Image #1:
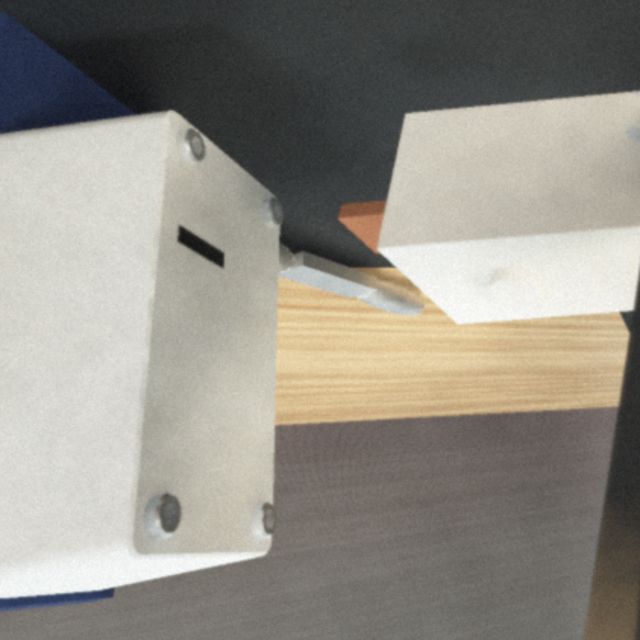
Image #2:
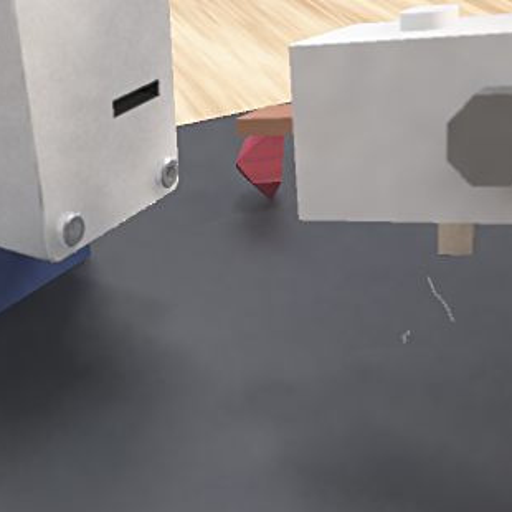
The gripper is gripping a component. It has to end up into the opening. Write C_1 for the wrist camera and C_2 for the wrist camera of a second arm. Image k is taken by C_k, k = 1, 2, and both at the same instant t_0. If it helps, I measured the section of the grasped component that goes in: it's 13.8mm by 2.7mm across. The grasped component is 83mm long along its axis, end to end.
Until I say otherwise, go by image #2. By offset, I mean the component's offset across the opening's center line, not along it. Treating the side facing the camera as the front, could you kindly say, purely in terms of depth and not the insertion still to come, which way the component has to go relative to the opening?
Toward the back
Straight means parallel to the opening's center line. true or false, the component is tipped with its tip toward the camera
true
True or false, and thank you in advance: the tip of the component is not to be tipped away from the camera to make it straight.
False
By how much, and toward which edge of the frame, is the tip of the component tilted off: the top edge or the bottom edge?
11.0° toward the bottom edge
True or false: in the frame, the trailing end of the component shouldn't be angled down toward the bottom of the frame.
False
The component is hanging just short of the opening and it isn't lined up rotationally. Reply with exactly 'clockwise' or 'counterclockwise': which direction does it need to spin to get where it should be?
counterclockwise
